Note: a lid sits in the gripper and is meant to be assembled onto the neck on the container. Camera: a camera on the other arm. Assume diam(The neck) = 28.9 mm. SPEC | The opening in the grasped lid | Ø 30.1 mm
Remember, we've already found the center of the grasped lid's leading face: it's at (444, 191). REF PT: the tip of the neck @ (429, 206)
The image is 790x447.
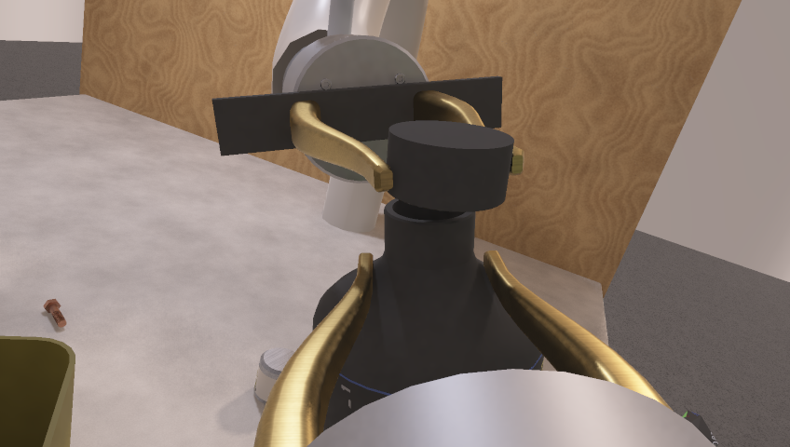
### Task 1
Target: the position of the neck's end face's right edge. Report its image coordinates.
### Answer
(473, 207)
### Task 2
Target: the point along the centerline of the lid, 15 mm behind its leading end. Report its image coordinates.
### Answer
(450, 139)
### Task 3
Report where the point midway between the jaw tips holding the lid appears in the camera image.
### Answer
(454, 171)
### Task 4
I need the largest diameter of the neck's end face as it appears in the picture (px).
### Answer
88 px
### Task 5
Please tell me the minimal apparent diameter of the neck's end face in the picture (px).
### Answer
29 px
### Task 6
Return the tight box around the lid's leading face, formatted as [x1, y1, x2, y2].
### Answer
[385, 173, 505, 212]
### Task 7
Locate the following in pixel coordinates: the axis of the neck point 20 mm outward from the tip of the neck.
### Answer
(430, 144)
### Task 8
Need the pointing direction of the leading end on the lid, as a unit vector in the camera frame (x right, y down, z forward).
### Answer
[-0.07, 0.93, 0.37]
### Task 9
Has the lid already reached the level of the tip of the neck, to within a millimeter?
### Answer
no
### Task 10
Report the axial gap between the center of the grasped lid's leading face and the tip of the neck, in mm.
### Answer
9.9 mm
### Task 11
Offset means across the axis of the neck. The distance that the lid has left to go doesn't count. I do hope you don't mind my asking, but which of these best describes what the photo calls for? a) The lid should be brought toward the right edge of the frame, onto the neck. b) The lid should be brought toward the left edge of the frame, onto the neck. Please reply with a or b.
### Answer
b
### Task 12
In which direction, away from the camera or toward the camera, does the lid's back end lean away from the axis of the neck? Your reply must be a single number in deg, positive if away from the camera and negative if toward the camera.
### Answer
0
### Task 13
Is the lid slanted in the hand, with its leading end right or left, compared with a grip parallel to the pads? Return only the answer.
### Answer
left
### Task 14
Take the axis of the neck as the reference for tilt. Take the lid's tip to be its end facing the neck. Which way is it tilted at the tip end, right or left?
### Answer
left
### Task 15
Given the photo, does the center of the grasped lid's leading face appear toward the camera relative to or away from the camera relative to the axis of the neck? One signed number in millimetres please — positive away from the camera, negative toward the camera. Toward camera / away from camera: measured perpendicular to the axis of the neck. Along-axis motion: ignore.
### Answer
-14.3
